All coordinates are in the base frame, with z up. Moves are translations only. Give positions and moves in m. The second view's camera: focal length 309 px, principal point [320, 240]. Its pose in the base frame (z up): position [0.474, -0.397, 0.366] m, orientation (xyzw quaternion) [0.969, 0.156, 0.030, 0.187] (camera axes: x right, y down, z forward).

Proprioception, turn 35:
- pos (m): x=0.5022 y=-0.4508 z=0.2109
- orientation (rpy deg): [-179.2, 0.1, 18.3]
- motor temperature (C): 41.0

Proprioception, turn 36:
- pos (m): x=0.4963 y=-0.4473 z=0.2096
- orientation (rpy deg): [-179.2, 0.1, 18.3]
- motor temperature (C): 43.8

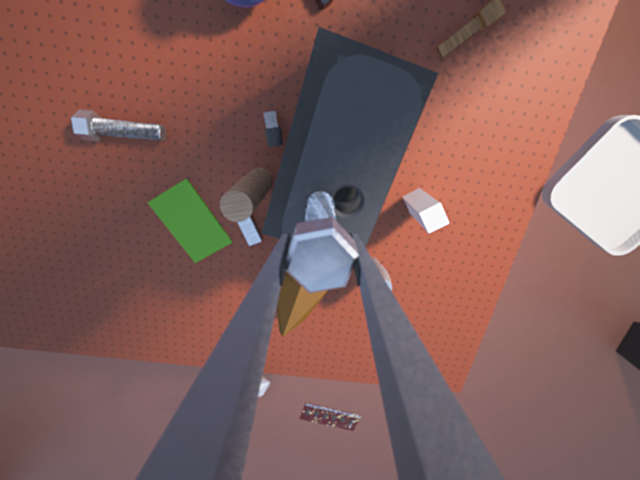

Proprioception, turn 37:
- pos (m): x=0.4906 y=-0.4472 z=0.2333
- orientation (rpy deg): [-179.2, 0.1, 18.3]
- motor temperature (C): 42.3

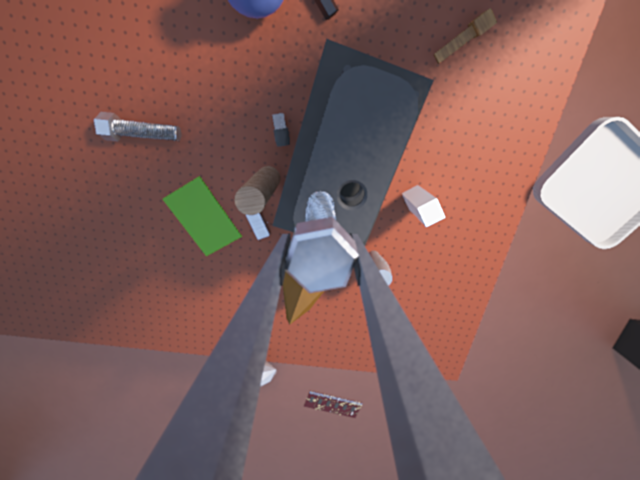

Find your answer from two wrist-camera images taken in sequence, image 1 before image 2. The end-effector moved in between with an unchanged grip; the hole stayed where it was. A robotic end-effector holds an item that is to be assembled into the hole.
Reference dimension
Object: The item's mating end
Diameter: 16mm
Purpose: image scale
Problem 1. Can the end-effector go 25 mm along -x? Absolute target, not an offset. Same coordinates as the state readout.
x=0.4656 y=-0.4472 z=0.2333

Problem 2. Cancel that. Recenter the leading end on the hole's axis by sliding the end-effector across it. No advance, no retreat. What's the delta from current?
x=0.0211 y=0.0060 z=0.0000

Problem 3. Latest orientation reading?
[-179.2, 0.1, 18.3]
